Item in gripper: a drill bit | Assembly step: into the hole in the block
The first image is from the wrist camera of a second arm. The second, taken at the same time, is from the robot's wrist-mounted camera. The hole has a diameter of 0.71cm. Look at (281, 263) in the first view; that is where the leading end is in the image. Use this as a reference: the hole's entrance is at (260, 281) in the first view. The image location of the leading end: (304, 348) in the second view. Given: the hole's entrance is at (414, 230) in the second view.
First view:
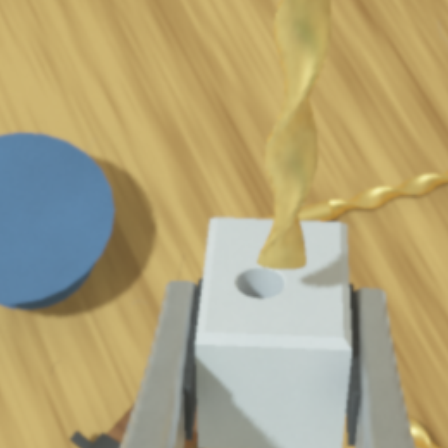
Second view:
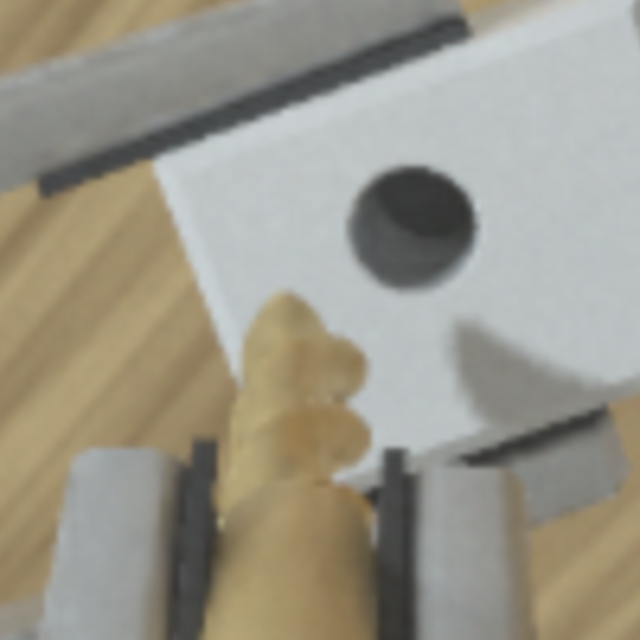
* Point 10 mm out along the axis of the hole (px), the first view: (261, 226)
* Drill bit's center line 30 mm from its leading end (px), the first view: (300, 56)
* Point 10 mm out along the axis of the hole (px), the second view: (404, 257)
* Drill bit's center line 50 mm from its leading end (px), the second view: (293, 573)
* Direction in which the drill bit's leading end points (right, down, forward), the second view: [-0.01, -0.23, 0.97]
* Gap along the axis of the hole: 9.0 mm
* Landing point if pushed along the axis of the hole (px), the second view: (317, 320)
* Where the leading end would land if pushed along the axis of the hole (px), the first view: (279, 313)

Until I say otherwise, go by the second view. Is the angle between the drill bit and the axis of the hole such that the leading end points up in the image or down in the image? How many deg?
Up, 1°

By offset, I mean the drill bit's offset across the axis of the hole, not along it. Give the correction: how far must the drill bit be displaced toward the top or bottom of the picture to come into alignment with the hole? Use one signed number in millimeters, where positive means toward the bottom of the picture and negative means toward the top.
-5.1 mm

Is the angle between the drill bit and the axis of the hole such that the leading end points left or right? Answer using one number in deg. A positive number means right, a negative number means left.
-4
